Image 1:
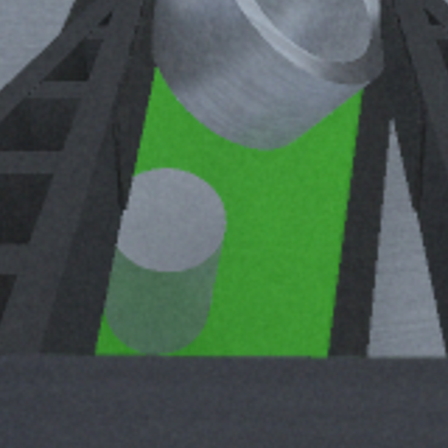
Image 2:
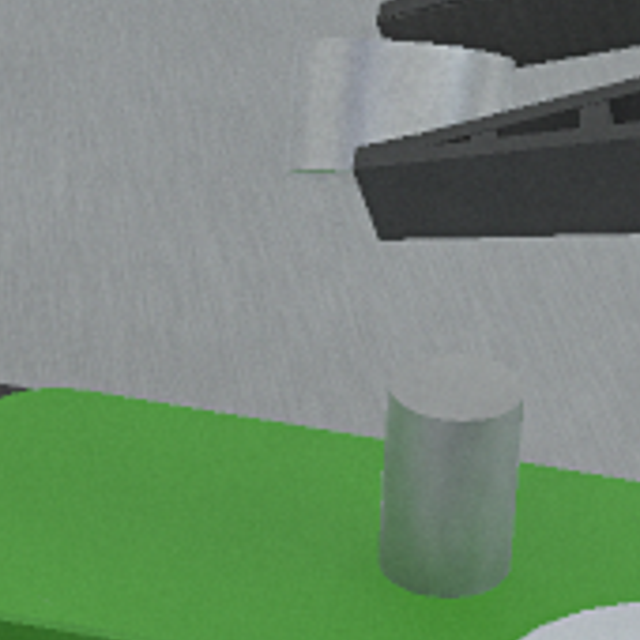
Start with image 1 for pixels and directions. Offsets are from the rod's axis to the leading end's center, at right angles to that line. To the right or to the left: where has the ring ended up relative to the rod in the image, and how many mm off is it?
To the right, 5.5 mm
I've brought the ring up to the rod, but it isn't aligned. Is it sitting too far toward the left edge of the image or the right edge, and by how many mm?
The right edge, 5.5 mm
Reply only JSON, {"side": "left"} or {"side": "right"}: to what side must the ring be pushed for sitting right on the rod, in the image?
{"side": "left"}
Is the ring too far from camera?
Yes
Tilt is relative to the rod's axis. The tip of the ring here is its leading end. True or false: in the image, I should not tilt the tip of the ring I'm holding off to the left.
True
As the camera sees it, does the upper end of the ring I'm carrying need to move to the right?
No
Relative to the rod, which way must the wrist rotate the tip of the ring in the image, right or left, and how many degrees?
Right, 29 degrees
